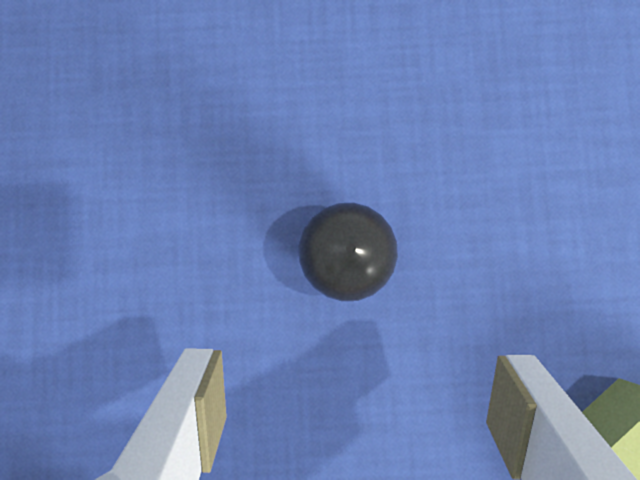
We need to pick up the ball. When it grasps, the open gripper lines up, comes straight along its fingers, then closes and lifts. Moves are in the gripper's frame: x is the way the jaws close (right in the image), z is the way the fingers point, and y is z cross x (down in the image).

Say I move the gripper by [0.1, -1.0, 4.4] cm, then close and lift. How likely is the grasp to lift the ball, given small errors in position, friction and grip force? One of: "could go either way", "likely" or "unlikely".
likely

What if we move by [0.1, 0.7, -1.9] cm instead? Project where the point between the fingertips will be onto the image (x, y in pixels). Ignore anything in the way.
[365, 460]

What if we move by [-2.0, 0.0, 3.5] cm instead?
[293, 320]

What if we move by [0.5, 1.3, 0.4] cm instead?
[370, 414]

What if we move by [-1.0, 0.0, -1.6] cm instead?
[318, 429]

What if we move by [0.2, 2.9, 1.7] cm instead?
[357, 425]

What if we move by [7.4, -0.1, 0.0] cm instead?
[629, 387]

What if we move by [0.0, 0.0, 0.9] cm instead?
[355, 367]
